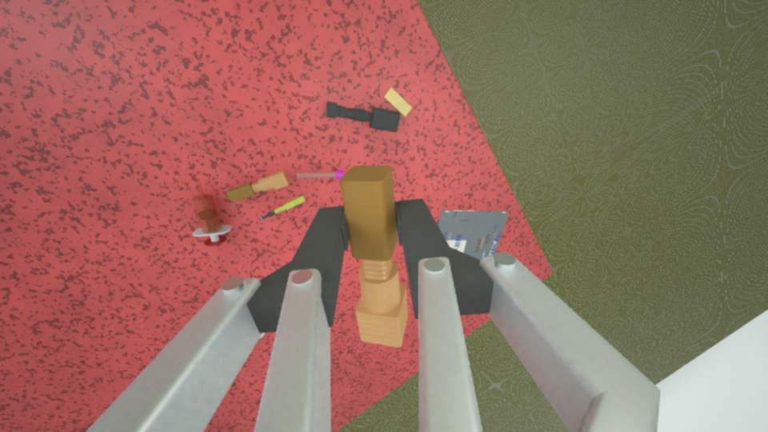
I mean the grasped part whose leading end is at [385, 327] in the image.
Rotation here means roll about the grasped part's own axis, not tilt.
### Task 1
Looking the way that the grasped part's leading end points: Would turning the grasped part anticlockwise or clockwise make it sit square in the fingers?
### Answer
anticlockwise
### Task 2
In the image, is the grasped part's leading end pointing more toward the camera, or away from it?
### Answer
away
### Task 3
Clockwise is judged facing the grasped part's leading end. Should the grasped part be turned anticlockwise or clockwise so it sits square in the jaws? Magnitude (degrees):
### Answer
clockwise, 16.4°
